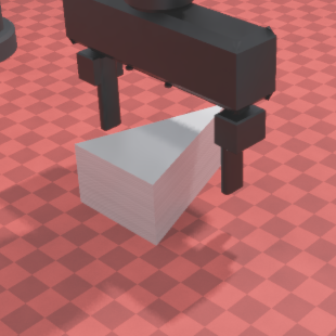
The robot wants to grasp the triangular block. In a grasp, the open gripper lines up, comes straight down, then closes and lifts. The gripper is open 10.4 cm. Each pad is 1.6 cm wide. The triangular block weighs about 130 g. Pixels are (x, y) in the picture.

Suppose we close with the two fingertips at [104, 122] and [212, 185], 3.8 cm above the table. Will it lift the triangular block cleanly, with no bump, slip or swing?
Yes.
